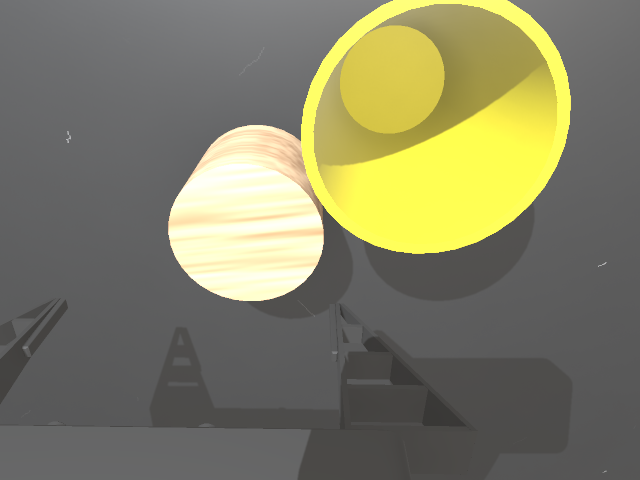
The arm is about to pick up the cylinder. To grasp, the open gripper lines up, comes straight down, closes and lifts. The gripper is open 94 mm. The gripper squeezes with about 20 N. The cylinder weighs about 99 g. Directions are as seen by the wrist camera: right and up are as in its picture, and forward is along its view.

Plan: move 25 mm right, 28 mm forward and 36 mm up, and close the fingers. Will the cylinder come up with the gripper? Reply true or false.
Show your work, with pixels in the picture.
Open fingertips: [161, 208] and [386, 213]
Their height above the table: 42 mm
Way in: clear.
The fingers overlap it by 13 mm from their tips.
Width at the pads: 60 mm
Once gripped, the pads press on it about 10° from head-on.
Weight: about 99 g
Center of mass: [254, 209], 6 mm horizontally from the middle of where it's gripped
The pads can hold that.
Answer: true

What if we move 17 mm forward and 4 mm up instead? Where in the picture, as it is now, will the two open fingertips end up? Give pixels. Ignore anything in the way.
[90, 288] and [328, 292]

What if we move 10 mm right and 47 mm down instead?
[95, 433] and [356, 436]

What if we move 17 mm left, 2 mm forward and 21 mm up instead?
[23, 245] and [282, 250]

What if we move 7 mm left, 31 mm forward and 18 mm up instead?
[88, 251] and [310, 255]

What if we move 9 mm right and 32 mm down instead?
[92, 391] and [353, 395]

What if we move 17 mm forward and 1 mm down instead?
[90, 299] and [328, 304]

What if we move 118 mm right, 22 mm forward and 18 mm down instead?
[387, 340] and [616, 344]
